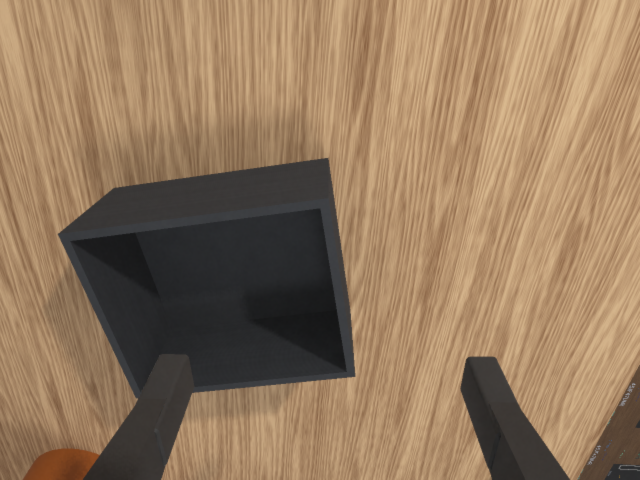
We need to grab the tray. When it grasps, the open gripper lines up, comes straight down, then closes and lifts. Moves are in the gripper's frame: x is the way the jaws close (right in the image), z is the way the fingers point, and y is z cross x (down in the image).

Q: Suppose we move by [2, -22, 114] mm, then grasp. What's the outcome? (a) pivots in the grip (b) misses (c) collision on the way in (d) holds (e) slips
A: c
